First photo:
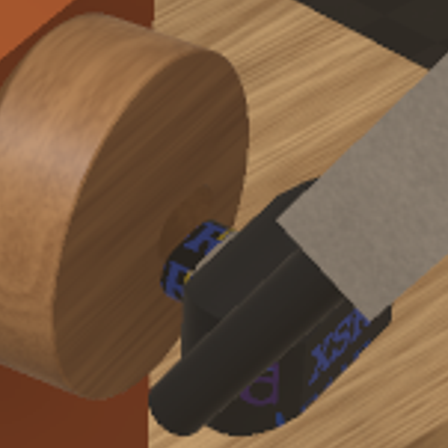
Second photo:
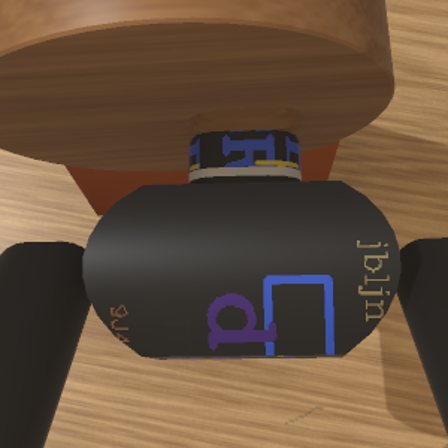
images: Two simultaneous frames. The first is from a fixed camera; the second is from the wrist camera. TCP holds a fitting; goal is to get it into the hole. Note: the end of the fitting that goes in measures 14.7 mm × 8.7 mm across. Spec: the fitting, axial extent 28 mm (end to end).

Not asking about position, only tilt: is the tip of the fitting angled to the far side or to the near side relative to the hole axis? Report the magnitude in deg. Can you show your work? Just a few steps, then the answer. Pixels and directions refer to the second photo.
Tip at [244, 138]
20 mm back along its center line: [246, 290]
If it were straight, that would be at [253, 289]
The difference has a component of 1.4 px to the far side
At about 1.21 px/mm, that's 1.4 / 1.21 = 1.2 mm
Its tail end leans asin(1.2 / 20) = 3° that way, so its tip points to the near side
=> near side, 3°
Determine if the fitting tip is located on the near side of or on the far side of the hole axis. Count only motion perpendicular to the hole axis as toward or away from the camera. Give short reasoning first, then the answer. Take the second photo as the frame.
The second photo: tip at [244, 138], hole at [245, 120]
The first photo: tip at [187, 256], hole at [185, 223]
Let g be the gap along the axis, d the offset away from the second photo's camera, and s the offset to the right in the second photo
s ≈ -0.3 mm
In the second photo it looks 2.4 mm out along the axis: 0.95 g + 0.32 d = 2.4
In the first photo it looks 4.4 mm across the axis (down is positive): 0.75 d - 0.66 s = 4.4
Solving: g = 0.6 mm, d = 5.6 mm
=> far side
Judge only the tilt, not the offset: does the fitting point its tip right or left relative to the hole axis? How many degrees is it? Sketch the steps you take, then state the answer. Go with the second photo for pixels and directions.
Tip at [244, 138]
20 mm back along its center line: [246, 290]
If it were straight, that would be at [253, 289]
The difference has a component of 7.7 px left
At about 7.89 px/mm, that's 7.7 / 7.89 = 1.0 mm
Its tail end leans asin(1.0 / 20) = 3° that way, so its tip points right
=> right, 3°
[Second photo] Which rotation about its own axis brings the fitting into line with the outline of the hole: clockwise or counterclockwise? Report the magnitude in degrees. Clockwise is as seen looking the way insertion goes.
clockwise, 4°
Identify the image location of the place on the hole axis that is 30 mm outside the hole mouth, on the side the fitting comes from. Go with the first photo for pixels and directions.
[364, 290]
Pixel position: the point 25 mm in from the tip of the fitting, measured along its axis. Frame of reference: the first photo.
[330, 323]
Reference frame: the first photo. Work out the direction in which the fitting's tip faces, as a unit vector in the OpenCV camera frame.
[-0.78, -0.42, 0.46]
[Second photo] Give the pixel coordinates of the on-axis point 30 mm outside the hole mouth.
[260, 361]
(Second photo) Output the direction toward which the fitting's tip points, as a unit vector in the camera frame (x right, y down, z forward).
[-0.01, -0.97, 0.25]
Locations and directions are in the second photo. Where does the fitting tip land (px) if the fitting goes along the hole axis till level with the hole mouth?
[244, 133]
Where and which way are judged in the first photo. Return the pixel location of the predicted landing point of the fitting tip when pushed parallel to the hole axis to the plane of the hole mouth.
[184, 254]
